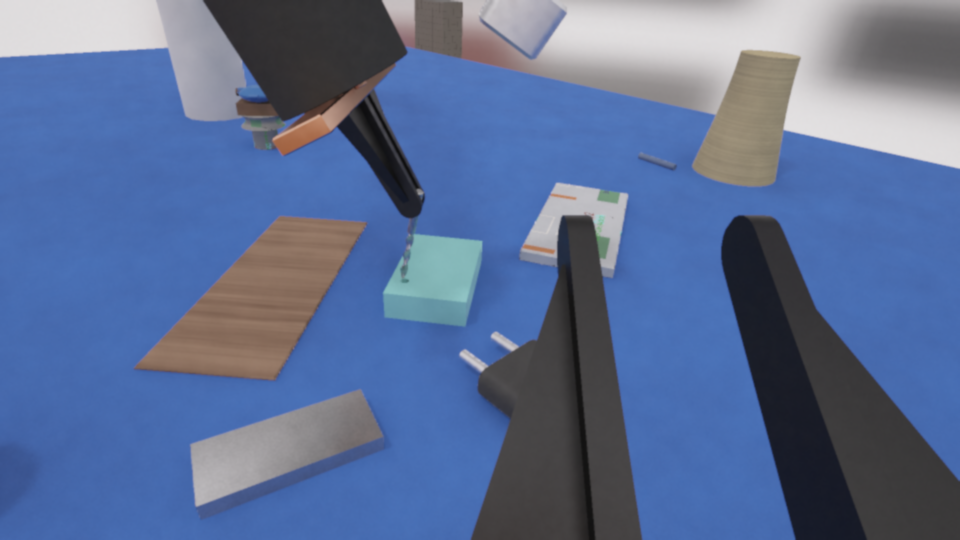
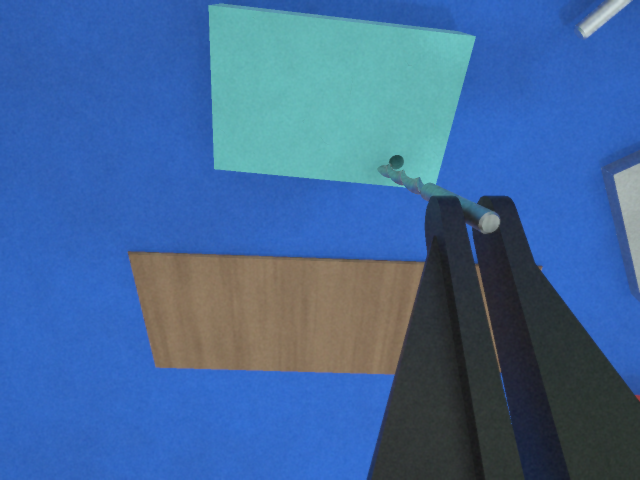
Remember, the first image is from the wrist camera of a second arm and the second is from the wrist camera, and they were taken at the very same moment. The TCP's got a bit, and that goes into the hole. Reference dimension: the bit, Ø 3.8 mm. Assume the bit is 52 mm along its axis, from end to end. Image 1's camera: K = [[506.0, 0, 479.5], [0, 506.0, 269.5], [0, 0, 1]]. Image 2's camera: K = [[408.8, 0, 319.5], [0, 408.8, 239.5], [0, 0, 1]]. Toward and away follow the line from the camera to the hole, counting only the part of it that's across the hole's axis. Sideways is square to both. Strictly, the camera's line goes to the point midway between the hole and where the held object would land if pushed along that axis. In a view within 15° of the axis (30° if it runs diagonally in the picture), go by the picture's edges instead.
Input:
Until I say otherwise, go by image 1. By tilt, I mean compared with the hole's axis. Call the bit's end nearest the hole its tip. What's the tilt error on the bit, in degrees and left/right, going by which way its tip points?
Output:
9° left
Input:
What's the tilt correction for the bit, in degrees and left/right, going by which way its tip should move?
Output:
9° right
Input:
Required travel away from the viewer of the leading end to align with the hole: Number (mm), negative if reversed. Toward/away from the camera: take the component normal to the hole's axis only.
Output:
-3.7
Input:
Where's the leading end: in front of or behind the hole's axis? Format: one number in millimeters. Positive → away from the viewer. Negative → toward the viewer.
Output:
3.7
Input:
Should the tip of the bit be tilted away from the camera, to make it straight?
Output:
No
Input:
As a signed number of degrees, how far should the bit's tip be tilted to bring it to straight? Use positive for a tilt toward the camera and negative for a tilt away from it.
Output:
+13°
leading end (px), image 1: (402,276)
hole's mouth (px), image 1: (404,280)
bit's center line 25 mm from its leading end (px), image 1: (409,238)
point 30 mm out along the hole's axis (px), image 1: (402,226)
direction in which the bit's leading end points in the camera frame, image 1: [-0.24, 0.72, 0.66]
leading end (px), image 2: (383,168)
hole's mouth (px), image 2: (396,162)
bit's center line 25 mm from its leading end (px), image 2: (420,187)
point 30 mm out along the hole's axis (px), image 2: (418,212)
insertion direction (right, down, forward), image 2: [0.00, -0.52, 0.85]
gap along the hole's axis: 0.6 mm
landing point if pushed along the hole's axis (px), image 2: (383,167)
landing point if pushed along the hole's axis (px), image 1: (402,277)
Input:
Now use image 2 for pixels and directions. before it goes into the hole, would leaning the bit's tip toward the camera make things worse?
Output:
no
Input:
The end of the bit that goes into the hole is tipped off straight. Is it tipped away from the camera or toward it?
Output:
away
